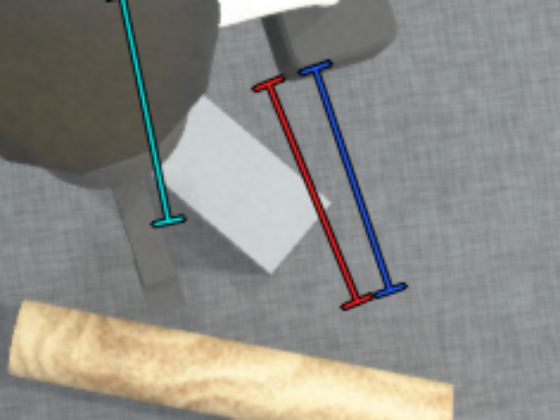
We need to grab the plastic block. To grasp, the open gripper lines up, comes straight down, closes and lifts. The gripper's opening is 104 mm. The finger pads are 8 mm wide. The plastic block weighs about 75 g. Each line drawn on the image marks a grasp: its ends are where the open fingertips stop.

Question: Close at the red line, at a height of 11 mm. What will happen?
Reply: It slips out as the fingers close.
